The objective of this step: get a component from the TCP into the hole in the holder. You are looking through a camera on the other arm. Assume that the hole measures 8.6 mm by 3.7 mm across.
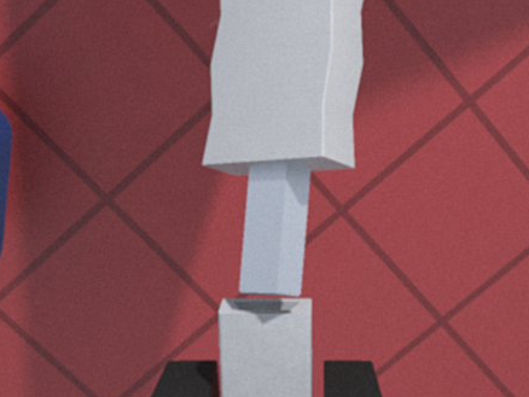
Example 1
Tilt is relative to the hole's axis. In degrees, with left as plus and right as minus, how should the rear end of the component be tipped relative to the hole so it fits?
+6°
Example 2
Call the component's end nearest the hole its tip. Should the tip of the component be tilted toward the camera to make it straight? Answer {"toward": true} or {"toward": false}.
{"toward": false}
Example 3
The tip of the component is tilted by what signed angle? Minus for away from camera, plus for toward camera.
+21°
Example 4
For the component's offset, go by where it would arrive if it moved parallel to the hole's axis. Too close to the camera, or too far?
Too close.
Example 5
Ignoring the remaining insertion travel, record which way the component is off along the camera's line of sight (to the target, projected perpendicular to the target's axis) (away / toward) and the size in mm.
Toward, 4 mm
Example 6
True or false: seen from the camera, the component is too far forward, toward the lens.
True
